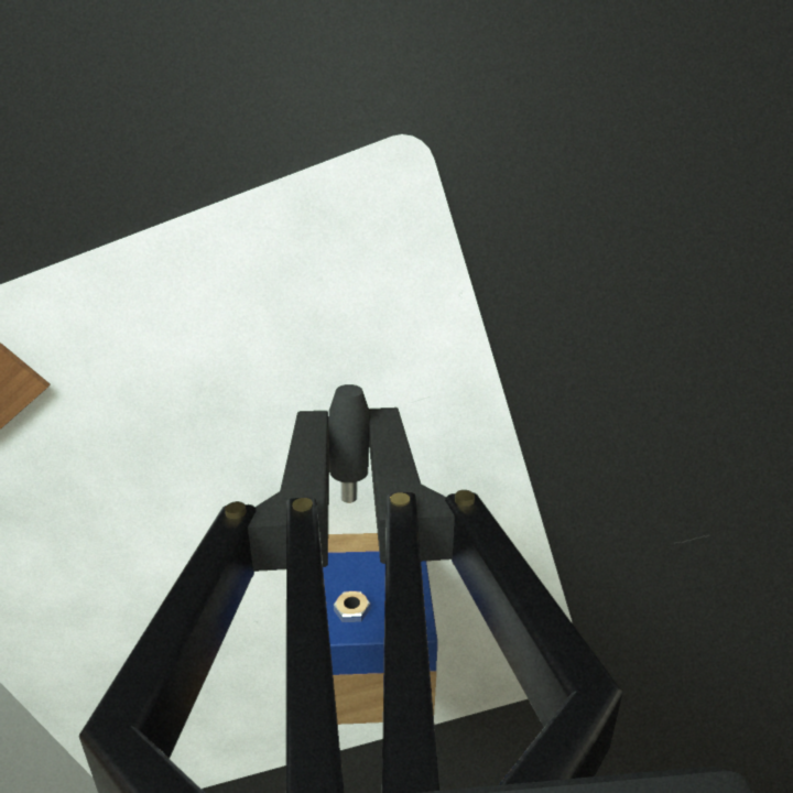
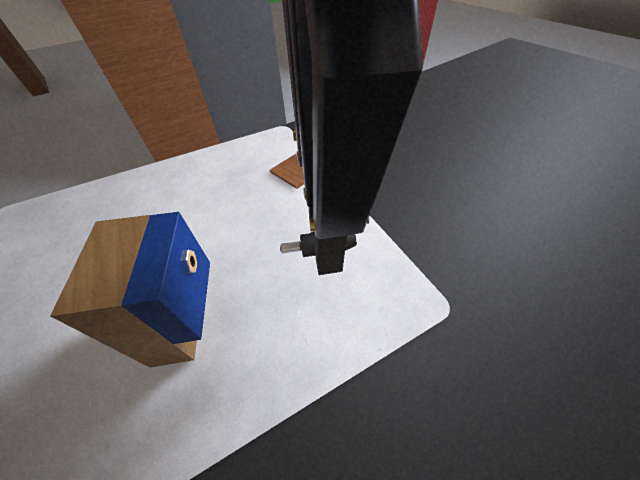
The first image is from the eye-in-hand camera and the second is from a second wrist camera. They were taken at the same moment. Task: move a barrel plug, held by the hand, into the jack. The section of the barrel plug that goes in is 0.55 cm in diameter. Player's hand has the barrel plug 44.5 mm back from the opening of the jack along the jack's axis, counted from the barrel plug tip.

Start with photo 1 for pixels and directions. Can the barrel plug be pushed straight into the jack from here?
Yes. It's lined up and straight, so guide it straight in.
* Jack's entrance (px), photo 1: [351, 602]
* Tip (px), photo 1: [349, 499]
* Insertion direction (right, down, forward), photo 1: [-0.01, 0.89, 0.45]
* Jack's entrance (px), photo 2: [192, 261]
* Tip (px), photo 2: [280, 248]
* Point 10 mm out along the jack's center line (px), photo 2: [212, 258]
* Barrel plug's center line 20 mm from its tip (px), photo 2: [318, 243]
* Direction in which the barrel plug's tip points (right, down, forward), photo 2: [-0.99, 0.14, -0.05]
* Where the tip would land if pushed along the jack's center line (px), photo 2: [192, 261]
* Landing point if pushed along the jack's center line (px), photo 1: [351, 602]
